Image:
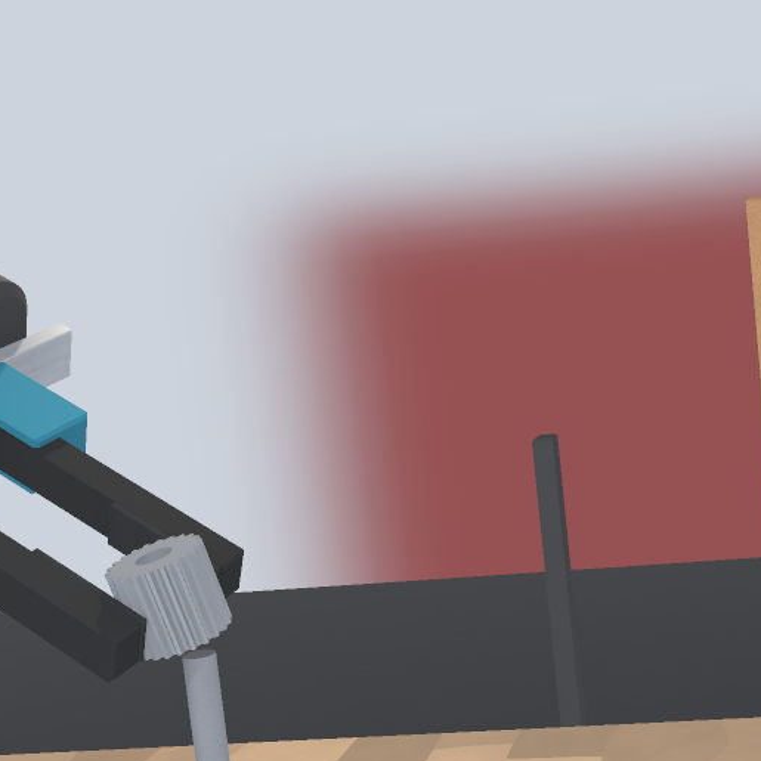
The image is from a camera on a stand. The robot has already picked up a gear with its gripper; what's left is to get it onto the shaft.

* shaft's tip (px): (199, 654)
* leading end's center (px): (185, 635)
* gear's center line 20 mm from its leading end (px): (156, 565)
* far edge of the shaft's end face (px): (198, 650)
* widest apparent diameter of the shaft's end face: 34 px
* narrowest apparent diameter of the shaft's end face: 8 px
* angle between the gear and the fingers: 56.4 degrees
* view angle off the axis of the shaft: 76.0 degrees
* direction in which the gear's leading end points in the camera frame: [0.28, 0.92, 0.28]
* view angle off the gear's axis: 70.2 degrees
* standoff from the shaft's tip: 0.0057 m
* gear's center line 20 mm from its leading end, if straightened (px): (175, 557)
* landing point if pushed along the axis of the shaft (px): (188, 656)
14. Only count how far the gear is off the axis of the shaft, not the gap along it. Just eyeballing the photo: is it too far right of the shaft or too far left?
It's too far left.
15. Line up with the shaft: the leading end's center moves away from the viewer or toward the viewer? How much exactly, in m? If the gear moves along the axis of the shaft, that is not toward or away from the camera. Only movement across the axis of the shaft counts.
away, 0.0008 m
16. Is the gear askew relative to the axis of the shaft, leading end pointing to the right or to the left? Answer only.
right
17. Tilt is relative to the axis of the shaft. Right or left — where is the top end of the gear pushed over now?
It is pushed over to the left.
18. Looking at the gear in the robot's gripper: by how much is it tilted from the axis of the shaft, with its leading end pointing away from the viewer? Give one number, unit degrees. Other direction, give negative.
7.3
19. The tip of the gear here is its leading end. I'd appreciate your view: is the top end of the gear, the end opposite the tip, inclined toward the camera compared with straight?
Yes
